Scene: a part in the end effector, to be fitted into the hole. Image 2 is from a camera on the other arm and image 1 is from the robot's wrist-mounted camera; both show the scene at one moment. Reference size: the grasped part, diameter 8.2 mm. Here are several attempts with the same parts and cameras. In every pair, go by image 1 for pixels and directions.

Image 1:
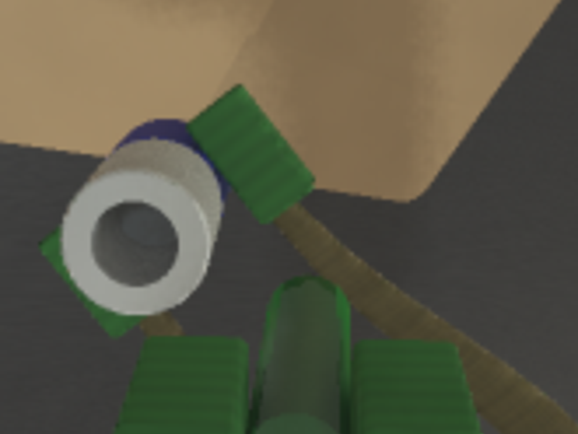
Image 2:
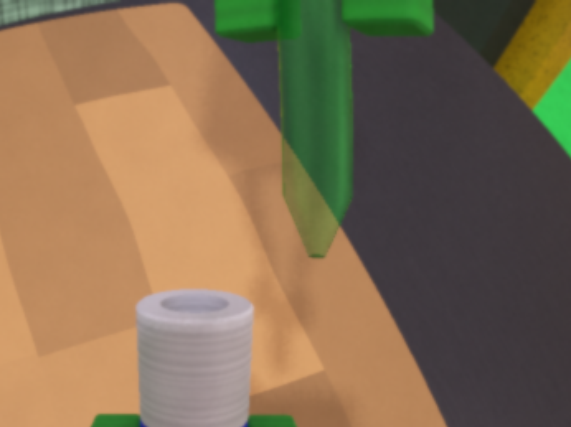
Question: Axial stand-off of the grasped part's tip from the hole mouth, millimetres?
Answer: 10.1 mm

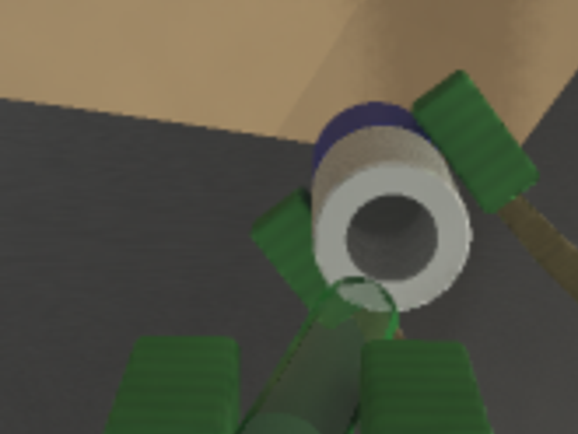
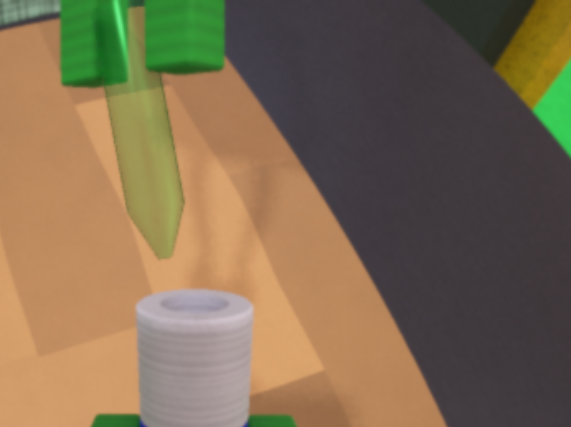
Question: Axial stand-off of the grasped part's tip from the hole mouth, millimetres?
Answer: 7.0 mm

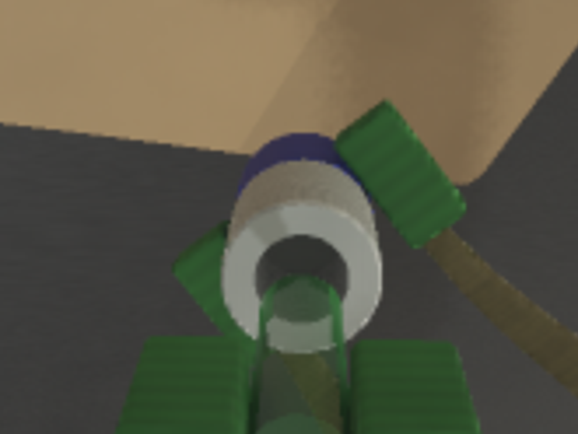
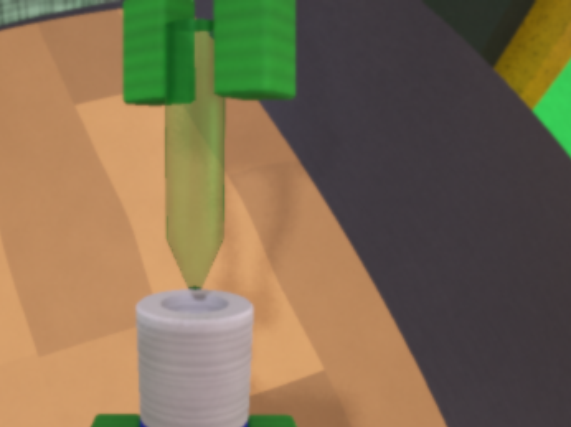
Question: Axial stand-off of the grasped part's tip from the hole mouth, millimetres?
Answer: 2.3 mm

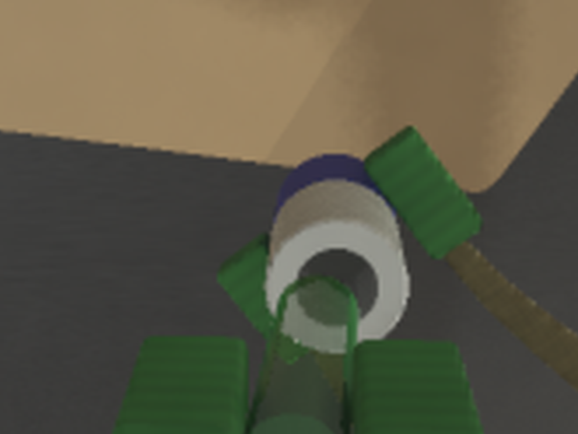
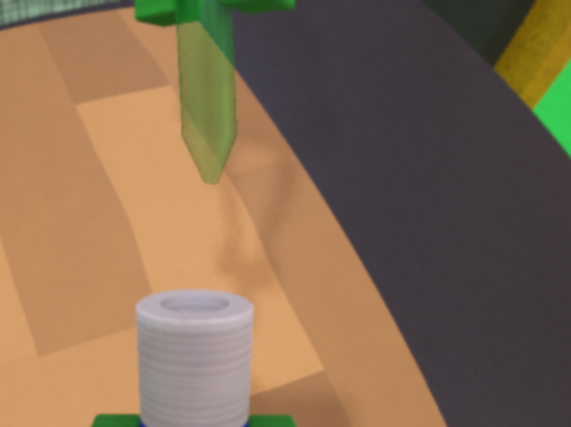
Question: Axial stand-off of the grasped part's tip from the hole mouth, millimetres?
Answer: 17.3 mm
